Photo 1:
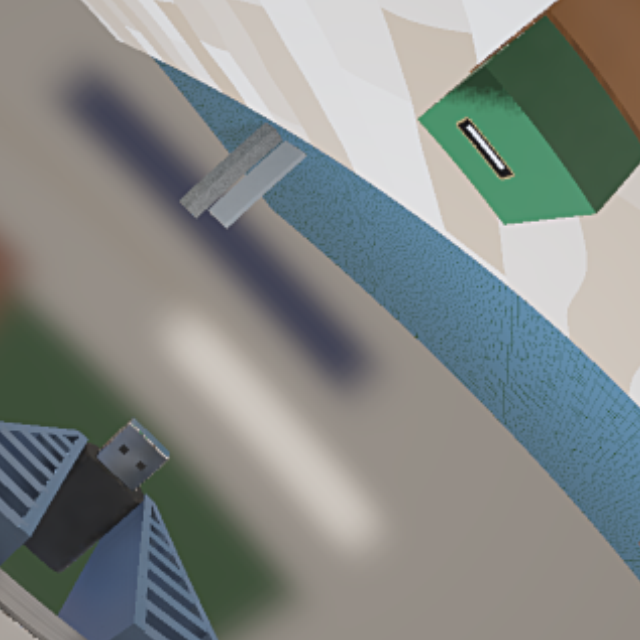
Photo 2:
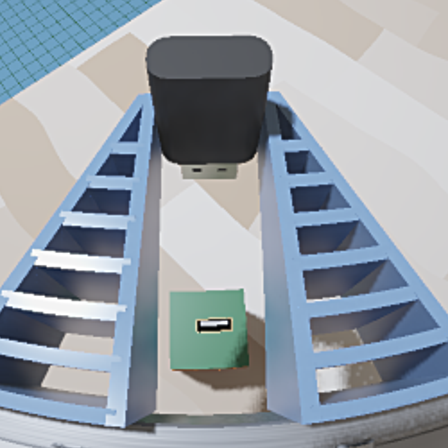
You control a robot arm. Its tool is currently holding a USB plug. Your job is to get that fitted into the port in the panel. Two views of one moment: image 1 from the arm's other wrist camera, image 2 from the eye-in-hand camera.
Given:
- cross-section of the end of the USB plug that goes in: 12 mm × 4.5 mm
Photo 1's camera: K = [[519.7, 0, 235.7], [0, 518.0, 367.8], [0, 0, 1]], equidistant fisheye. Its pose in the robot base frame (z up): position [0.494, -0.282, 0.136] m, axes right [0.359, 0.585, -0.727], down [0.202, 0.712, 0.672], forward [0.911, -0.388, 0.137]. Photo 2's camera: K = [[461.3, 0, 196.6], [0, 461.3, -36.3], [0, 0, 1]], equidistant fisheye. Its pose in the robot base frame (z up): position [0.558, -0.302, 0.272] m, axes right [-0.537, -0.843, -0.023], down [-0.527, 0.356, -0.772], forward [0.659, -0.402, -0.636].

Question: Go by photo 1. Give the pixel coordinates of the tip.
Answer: (151, 437)

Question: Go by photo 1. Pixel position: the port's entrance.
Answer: (485, 149)

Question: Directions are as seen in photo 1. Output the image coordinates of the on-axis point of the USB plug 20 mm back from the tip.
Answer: (93, 492)

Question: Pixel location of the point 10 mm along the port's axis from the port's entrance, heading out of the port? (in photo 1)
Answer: (448, 182)

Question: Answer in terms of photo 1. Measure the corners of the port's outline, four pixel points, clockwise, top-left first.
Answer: (457, 124), (468, 118), (513, 174), (500, 178)

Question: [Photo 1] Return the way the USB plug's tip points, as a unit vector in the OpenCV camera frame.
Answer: [0.73, -0.68, -0.11]

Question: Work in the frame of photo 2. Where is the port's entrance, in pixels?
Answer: (214, 325)

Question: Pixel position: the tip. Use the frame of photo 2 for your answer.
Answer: (209, 170)

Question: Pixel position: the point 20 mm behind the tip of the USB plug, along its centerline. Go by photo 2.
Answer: (209, 129)

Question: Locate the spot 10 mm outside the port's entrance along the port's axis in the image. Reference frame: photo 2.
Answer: (214, 322)

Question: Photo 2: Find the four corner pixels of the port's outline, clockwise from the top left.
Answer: (197, 319), (231, 318), (232, 330), (197, 332)

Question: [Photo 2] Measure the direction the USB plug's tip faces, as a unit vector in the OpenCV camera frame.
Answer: [0.02, 0.75, 0.66]

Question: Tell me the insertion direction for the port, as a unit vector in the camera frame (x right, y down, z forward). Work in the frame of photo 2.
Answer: [0.02, 0.77, 0.64]

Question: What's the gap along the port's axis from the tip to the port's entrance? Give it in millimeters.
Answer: 86.3 mm

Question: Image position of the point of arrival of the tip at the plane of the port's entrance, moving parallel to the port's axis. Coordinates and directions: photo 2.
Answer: (209, 260)

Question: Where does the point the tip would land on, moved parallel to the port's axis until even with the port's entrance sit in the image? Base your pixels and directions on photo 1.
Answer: (435, 175)

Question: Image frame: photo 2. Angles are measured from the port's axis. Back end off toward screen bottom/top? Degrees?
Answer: Toward screen bottom, 2°

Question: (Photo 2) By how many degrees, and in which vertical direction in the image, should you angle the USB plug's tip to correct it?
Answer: 2° down

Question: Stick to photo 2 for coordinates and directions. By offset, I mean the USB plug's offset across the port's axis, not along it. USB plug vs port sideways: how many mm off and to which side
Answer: 1.6 mm, left

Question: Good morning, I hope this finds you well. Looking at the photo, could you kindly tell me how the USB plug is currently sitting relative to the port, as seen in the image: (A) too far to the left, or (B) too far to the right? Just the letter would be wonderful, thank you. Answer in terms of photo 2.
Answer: A

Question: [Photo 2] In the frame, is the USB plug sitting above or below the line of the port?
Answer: Above

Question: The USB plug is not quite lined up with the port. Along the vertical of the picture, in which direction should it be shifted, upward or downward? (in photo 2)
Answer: Downward

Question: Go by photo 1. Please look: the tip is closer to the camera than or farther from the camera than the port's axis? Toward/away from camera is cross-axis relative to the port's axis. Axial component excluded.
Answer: Farther

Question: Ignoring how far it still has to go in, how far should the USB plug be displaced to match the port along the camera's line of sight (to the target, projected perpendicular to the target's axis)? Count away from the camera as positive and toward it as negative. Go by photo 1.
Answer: -26.2 mm
